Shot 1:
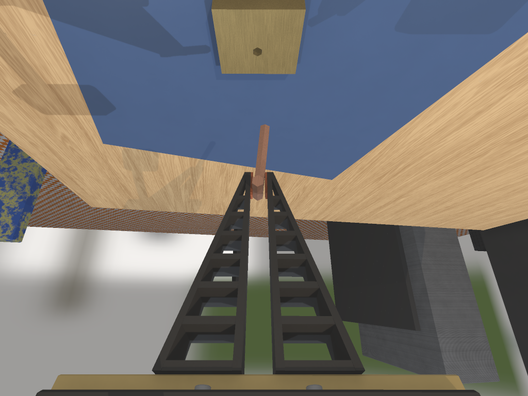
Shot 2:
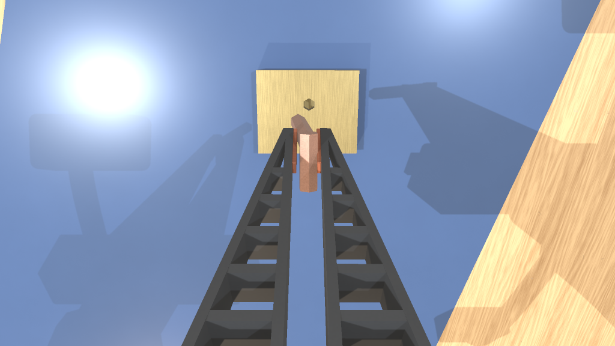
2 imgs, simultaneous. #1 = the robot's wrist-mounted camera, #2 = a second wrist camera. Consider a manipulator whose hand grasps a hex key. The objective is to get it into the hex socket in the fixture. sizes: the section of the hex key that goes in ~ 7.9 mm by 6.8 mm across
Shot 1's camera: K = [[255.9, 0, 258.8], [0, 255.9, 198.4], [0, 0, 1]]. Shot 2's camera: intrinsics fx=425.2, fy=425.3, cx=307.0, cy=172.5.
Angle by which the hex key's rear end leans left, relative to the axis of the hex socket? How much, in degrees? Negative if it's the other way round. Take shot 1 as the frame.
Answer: 5
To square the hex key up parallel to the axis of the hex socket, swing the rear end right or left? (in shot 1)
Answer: Right
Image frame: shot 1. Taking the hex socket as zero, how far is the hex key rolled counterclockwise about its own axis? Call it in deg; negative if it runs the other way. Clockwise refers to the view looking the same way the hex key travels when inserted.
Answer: 0
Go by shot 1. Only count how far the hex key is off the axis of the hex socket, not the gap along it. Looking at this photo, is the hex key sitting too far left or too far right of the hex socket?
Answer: It's sitting too far right.
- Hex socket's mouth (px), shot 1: [257, 51]
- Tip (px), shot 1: [265, 127]
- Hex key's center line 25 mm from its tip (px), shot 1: [262, 155]
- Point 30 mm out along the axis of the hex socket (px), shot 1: [257, 77]
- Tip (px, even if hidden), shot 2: [297, 121]
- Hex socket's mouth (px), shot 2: [308, 104]
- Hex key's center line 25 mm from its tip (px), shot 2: [302, 129]
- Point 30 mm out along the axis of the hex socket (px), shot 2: [309, 110]
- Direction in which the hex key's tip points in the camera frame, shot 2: [-0.10, -0.27, 0.96]
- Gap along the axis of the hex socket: 79.4 mm
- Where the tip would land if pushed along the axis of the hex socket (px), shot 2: [300, 103]
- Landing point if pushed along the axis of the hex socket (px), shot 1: [264, 52]
